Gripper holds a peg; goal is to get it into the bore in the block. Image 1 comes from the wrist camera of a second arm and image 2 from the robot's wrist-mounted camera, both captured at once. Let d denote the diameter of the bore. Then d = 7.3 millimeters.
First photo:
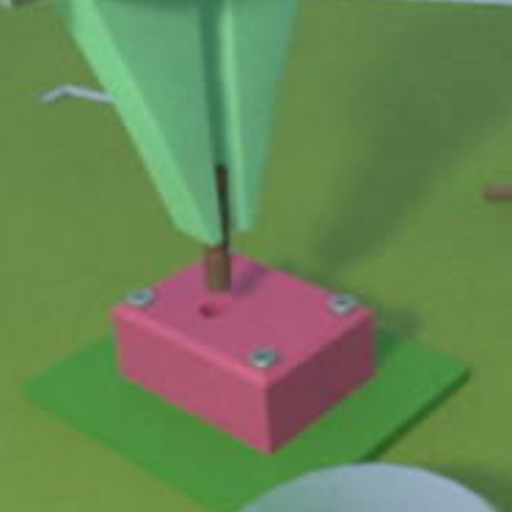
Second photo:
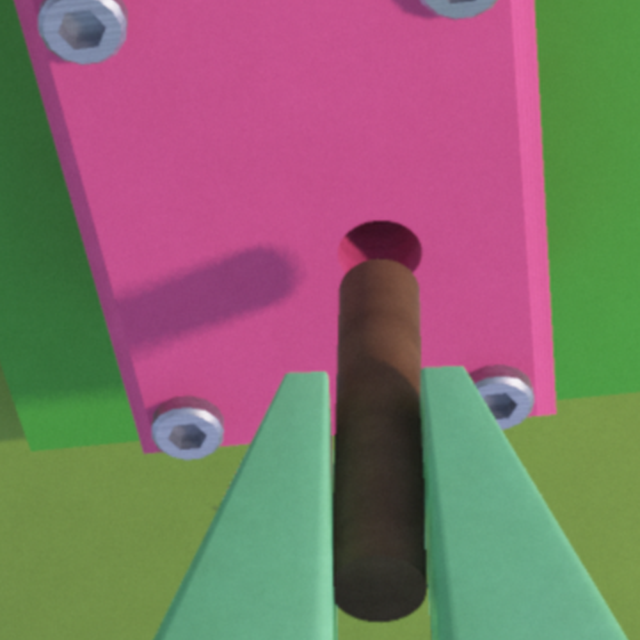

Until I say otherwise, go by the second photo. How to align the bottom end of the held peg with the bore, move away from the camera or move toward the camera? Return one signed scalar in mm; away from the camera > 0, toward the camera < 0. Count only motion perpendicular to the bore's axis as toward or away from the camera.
2.5

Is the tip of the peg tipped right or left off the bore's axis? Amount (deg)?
right, 2°

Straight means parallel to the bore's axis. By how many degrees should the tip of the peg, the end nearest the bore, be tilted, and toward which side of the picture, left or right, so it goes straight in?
2° to the left

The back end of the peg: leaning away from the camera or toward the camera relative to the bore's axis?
toward
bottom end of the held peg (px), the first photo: (217, 286)
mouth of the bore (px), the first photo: (213, 309)
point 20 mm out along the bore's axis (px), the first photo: (206, 242)
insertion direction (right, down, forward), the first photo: [0.00, 0.90, 0.44]
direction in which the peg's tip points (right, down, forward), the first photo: [-0.06, 0.89, 0.45]
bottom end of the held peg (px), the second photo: (379, 291)
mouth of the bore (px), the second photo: (379, 253)
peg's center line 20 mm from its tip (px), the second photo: (378, 457)
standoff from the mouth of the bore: 7.9 mm
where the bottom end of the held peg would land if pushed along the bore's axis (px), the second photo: (376, 231)
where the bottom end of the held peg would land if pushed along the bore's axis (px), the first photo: (220, 312)
